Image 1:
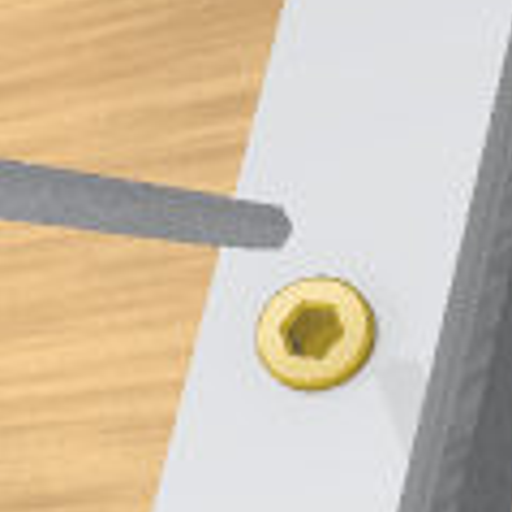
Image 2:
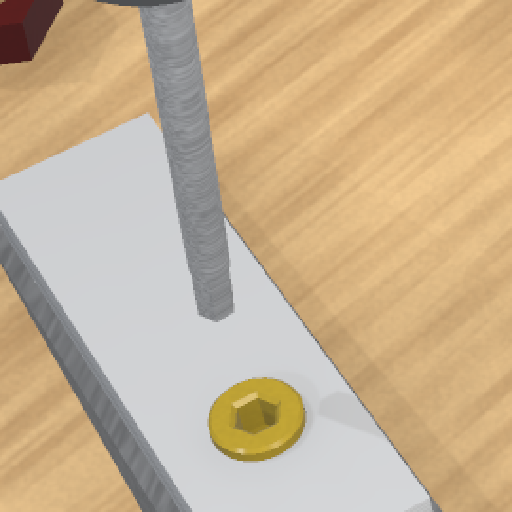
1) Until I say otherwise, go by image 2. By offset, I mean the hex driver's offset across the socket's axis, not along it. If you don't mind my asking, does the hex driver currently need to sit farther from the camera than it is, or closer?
closer

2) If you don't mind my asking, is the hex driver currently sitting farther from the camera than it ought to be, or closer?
farther

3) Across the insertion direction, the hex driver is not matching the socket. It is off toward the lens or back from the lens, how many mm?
Back from the lens, 4 mm.

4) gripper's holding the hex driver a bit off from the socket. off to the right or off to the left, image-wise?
to the left

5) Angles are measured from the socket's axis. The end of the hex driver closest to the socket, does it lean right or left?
It leans left.

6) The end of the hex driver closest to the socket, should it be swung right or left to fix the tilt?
It should be swung right.

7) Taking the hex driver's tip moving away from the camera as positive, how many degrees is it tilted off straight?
19°

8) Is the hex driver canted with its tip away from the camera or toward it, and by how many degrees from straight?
Tip away from the camera, 19°

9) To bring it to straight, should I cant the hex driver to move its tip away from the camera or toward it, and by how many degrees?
Tip toward the camera, 19°
